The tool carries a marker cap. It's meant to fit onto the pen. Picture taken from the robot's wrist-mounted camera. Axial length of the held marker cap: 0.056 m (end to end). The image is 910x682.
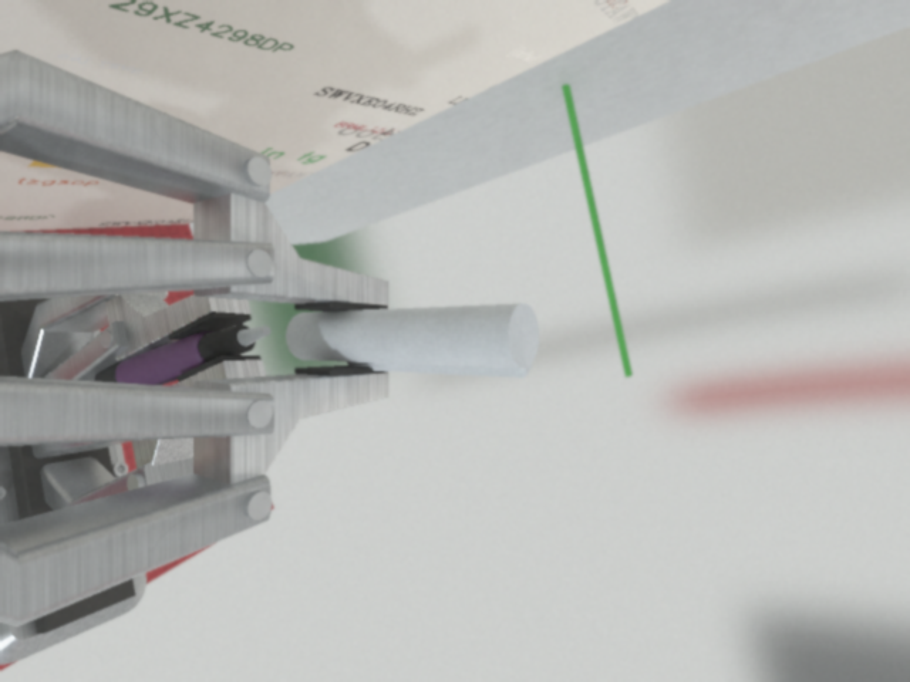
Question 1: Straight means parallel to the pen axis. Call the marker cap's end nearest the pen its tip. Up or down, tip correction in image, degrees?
Down 11°
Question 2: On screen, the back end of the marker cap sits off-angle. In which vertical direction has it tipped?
Down
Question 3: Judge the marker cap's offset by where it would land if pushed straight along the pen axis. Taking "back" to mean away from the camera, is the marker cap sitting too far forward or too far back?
too far back
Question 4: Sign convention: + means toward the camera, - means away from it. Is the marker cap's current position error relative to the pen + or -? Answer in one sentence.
The error is -.
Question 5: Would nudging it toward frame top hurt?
No
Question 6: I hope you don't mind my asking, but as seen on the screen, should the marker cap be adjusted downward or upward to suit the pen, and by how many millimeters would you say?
Upward, 4.0 mm
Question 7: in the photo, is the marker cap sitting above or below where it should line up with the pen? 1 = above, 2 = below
2
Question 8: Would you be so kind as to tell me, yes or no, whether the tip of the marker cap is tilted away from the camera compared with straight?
Yes
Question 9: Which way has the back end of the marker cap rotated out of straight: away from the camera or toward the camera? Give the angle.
Toward the camera, 12°
